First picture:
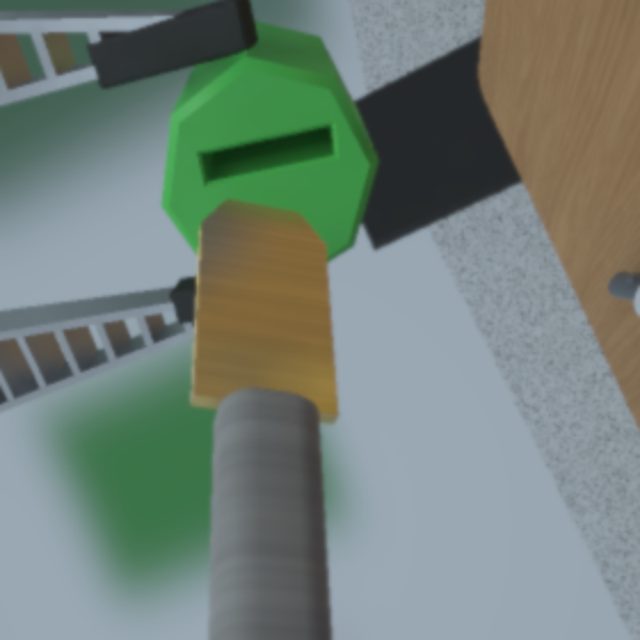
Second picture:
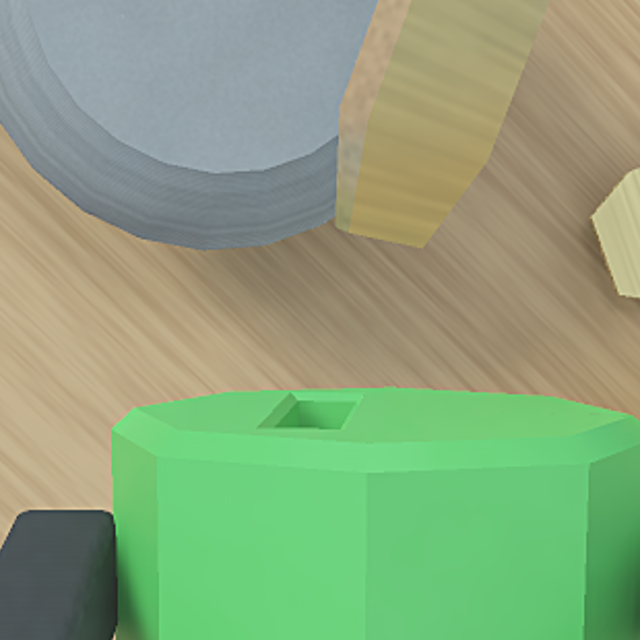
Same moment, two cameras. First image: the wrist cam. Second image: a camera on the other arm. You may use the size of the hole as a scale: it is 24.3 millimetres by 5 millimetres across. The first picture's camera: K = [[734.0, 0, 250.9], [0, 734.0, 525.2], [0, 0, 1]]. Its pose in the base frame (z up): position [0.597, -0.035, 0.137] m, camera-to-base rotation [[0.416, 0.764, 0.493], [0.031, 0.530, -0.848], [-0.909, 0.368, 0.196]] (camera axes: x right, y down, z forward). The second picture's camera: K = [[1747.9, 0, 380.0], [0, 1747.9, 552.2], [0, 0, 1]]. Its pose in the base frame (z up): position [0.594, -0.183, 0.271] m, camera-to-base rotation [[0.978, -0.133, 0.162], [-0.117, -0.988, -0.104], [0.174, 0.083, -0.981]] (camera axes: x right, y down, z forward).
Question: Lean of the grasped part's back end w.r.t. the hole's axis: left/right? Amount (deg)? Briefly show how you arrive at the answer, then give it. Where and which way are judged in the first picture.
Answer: Tip at (262, 208)
50 mm back along its center line: (266, 441)
If it were straight, that would be at (258, 336)
The difference has a component of 8.2 px right
At about 7.53 px/mm, that's 8.2 / 7.53 = 1.1 mm
Its back end leans asin(1.1 / 50) = 1° that way, so its tip points left
Answer: Right, 1°
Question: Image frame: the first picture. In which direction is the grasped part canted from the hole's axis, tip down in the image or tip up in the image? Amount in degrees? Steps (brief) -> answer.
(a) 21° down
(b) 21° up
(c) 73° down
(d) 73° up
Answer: Tip at (262, 208)
50 mm back along its center line: (266, 441)
If it were straight, that would be at (258, 336)
The difference has a component of 116.6 px down in the image
At about 6.63 px/mm, that's 116.6 / 6.63 = 17.6 mm
Its back end leans asin(17.6 / 50) = 21° that way, so its tip points up in the image
Answer: b
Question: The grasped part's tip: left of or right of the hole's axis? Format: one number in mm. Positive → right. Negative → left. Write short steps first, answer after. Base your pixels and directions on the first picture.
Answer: Tip at (262, 208), hole at (268, 155)
Gap along the axis ≈ 13.2 mm
Pushed straight in, it lands at (263, 186)
Its miss has a component of 4.4 px left
Scale that way ≈ 5.36 px/mm
Offset = 4.4 / 5.36 = 0.8 mm
Answer: -0.8
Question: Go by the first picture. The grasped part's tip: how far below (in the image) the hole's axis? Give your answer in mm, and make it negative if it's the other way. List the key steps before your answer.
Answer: Tip at (262, 208), hole at (268, 155)
Gap along the axis ≈ 13.2 mm
Pushed straight in, it lands at (263, 186)
Its miss has a component of 30.7 px down in the image
Scale that way ≈ 5.76 px/mm
Offset = 30.7 / 5.76 = 5.3 mm
Answer: +5.3
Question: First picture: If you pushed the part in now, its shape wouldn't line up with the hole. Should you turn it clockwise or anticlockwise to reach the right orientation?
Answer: Turn it anticlockwise.
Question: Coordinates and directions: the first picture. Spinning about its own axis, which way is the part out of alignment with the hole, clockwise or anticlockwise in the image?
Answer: It's out clockwise.
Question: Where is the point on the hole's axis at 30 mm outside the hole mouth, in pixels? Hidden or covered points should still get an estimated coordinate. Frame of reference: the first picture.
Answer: (267, 206)
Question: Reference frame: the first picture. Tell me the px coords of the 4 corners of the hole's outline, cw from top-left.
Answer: (201, 154), (331, 126), (335, 156), (207, 183)
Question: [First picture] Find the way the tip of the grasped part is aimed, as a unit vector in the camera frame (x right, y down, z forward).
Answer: [0.00, -0.87, 0.49]
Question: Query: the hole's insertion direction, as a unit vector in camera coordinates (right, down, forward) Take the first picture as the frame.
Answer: [0.02, -0.65, 0.76]
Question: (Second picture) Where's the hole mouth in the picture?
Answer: (315, 408)
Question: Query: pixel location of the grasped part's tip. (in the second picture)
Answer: (380, 238)
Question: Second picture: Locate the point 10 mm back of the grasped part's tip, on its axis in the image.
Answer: (428, 110)
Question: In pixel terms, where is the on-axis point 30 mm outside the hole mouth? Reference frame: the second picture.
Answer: (316, 8)
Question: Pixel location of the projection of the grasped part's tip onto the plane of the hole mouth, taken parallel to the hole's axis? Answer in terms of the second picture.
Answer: (378, 412)
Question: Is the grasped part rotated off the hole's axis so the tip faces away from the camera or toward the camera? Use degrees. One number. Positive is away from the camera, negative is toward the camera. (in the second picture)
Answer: +4
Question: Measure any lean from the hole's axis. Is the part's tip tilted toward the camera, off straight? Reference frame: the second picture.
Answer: No.
